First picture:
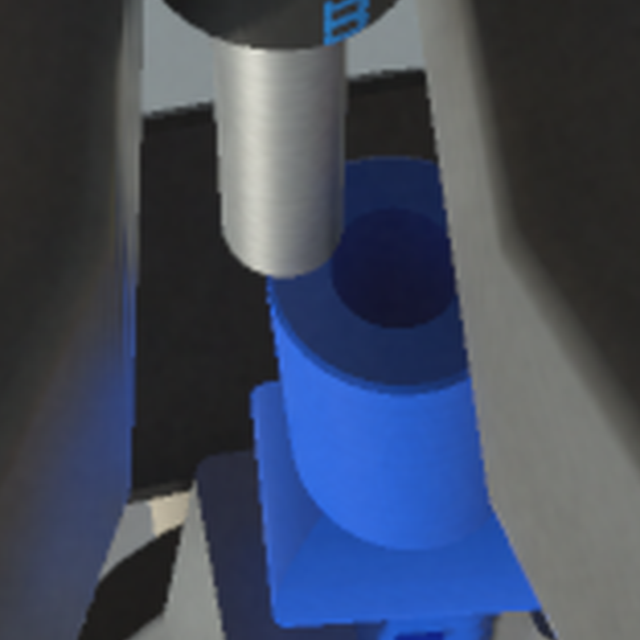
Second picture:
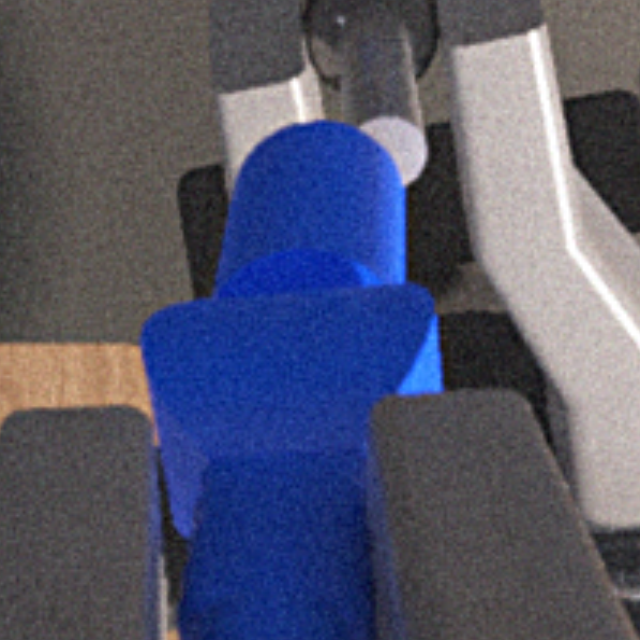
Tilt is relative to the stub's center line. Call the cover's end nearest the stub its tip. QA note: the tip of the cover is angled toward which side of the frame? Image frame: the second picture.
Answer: Right
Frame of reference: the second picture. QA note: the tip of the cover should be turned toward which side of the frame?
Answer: Left
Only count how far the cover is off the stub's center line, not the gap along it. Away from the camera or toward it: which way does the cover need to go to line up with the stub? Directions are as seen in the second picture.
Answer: toward
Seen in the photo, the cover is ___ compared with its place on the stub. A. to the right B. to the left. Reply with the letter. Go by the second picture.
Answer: B
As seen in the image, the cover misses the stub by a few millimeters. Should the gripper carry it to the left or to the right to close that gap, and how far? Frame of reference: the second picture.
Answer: To the right, 5 mm
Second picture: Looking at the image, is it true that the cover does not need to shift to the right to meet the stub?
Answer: No
